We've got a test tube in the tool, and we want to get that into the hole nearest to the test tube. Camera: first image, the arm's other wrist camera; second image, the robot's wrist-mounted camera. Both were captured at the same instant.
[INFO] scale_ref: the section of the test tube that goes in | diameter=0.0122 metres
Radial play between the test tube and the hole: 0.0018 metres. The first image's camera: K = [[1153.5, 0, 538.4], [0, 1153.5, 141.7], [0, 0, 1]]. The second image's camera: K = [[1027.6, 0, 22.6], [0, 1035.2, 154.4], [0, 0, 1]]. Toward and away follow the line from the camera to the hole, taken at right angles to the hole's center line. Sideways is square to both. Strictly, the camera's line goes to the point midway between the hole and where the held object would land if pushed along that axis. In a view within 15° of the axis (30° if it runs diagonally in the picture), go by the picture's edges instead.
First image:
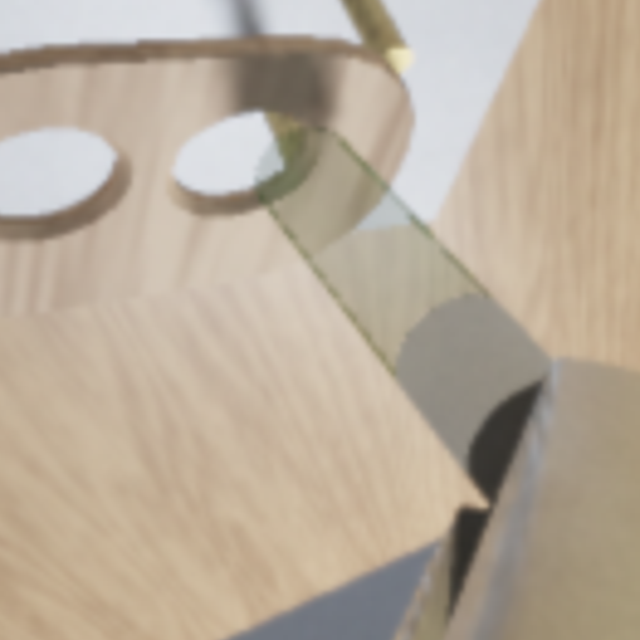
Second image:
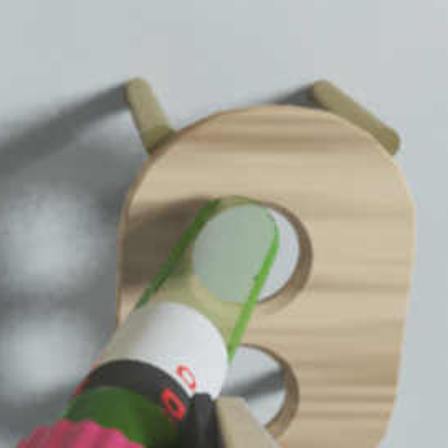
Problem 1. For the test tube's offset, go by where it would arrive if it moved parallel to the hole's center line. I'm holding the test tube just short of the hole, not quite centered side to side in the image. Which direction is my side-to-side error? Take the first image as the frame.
Rightward.
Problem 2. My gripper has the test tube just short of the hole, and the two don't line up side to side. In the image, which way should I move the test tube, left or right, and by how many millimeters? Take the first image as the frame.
Left, 6.0 mm
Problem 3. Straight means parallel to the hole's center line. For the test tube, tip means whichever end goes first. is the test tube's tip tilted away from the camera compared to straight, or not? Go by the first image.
yes
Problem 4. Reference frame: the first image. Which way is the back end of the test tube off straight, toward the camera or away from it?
Toward the camera, by 20°.
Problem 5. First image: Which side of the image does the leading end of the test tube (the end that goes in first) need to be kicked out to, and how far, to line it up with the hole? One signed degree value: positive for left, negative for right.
-9°
